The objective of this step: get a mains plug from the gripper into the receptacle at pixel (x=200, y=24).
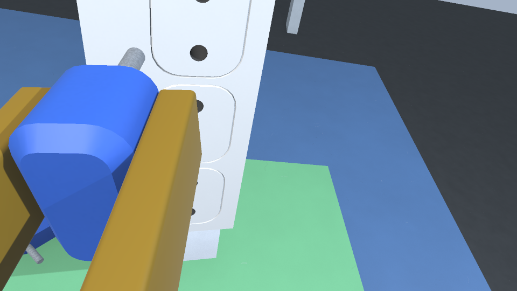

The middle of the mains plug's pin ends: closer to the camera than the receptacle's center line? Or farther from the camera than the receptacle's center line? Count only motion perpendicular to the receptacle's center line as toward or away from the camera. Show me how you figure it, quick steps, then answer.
Tip at (143, 90), receptacle at (200, 24)
Gap along the axis ≈ 28.4 mm
Pushed straight in, it lands at (145, 41)
Its miss has a component of 15.6 px farther from the camera
Scale that way ≈ 3.13 px/mm
Offset = 15.6 / 3.13 = 5.0 mm
Final answer: Farther
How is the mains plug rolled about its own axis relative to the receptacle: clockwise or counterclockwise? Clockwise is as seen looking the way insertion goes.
Counterclockwise
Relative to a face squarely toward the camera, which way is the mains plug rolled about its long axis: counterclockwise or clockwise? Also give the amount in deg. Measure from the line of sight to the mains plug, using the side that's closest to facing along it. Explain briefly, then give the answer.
Across its tip, its midline runs from (135, 90) to (151, 90)
Square to the camera, that would run from (135, 86) to (151, 94)
So it's rolled about 30° counterclockwise
Final answer: 30° counterclockwise
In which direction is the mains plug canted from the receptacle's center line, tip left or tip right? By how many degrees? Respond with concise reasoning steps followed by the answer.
Tip at (143, 90)
30 mm back along its center line: (104, 174)
If it were straight, that would be at (139, 175)
The difference has a component of 34.9 px left
At about 5.65 px/mm, that's 34.9 / 5.65 = 6.2 mm
Its tail end leans asin(6.2 / 30) = 12° that way, so its tip points right
Final answer: 12° right
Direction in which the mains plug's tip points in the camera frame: [-0.01, -0.63, 0.77]
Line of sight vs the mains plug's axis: 35°
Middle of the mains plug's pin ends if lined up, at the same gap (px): (211, 69)
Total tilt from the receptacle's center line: 12°
